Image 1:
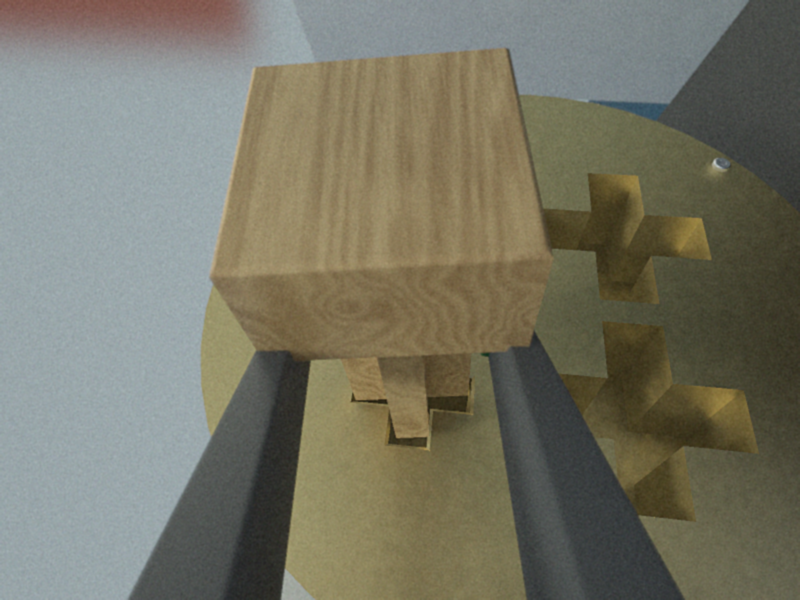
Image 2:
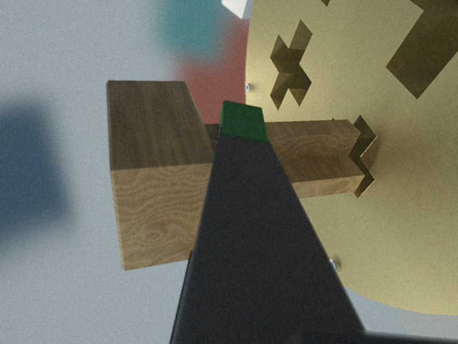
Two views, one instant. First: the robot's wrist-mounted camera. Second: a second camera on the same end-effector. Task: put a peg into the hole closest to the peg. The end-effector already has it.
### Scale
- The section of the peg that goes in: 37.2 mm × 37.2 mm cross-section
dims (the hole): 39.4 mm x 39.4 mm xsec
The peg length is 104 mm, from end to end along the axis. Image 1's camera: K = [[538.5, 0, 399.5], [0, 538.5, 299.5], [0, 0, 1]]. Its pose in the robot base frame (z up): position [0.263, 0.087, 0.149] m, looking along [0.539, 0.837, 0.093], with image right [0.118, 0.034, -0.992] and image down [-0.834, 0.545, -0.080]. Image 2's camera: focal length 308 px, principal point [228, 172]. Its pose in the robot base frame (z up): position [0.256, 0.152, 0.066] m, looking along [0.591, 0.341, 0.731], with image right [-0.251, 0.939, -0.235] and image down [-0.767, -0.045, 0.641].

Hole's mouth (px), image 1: [413, 388]
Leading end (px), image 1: [411, 383]
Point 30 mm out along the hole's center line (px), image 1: [412, 347]
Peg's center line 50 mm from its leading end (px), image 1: [400, 305]
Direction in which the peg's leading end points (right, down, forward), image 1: [0.07, 0.53, 0.84]
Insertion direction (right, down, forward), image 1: [0.03, 0.55, 0.84]
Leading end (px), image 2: [337, 157]
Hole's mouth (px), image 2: [344, 156]
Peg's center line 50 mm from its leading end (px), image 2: [243, 164]
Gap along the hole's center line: 4 mm
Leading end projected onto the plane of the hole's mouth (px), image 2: [343, 157]
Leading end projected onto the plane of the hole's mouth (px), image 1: [411, 387]
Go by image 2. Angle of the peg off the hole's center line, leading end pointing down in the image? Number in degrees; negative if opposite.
-2
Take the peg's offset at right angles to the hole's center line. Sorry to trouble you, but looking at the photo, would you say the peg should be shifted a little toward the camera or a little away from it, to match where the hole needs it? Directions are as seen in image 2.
toward
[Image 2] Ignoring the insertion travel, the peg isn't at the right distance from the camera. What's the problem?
It's too far from the camera.
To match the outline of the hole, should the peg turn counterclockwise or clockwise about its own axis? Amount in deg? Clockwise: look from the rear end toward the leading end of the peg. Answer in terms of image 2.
Clockwise, 8°
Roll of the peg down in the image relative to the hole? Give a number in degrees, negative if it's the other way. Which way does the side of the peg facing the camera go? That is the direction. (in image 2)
-8
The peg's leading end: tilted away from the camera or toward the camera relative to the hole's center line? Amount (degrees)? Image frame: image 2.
Toward, 1°
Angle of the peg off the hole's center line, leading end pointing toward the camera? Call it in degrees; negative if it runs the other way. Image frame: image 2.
1
